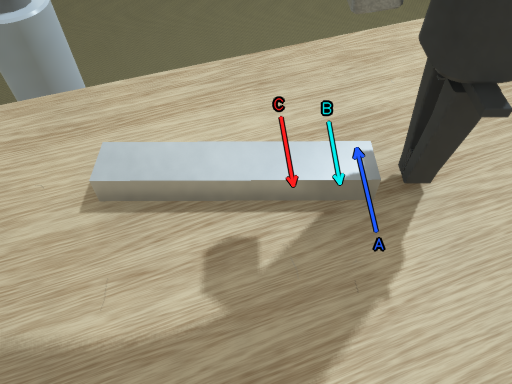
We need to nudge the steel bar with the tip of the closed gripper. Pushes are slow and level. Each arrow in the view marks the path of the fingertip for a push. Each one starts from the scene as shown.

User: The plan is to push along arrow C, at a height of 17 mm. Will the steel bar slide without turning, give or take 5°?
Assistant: No.

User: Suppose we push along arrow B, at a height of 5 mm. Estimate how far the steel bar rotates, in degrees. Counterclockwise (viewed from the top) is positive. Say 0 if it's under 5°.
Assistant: -18
